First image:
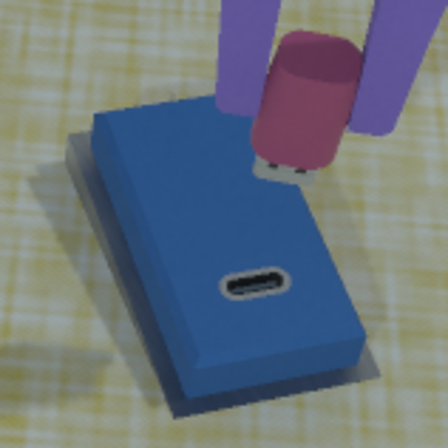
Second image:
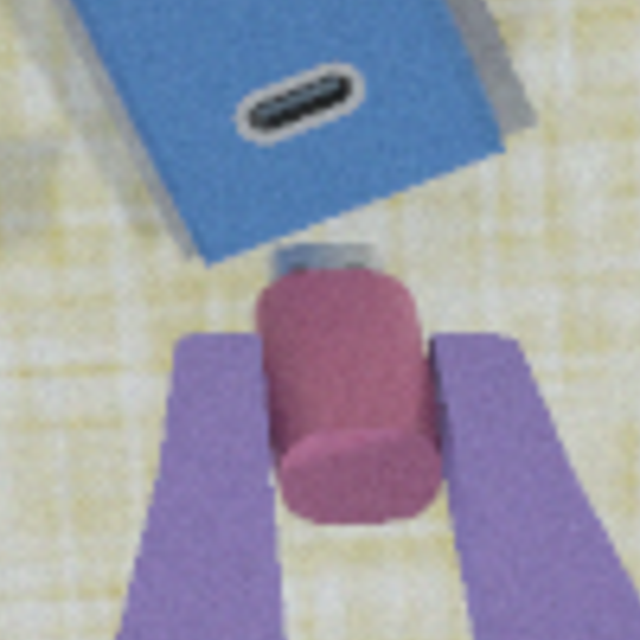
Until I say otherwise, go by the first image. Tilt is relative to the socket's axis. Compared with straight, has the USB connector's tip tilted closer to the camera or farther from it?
Farther from the camera.

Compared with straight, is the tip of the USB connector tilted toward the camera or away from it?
The tip is tilted 4° away from the camera.

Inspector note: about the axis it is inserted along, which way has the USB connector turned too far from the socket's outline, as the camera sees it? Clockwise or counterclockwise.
clockwise

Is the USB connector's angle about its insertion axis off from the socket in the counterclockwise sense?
No.

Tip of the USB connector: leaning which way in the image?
Left
